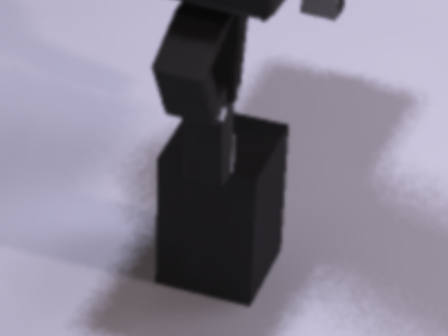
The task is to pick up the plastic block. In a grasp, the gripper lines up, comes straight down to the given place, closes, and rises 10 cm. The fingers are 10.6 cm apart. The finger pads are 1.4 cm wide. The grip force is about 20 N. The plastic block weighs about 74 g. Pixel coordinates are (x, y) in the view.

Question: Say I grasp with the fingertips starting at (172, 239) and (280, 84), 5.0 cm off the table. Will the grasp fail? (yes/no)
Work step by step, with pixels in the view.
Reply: Way in: clear.
The fingers overlap it by 0.9 cm from their tips.
Width at the pads: 3.7 cm
Once gripped, the pads press on it head-on.
Weight: about 74 g
Center of mass: (221, 204), 0.2 cm horizontally from the middle of where it's gripped
The pads can hold that.
Answer: no
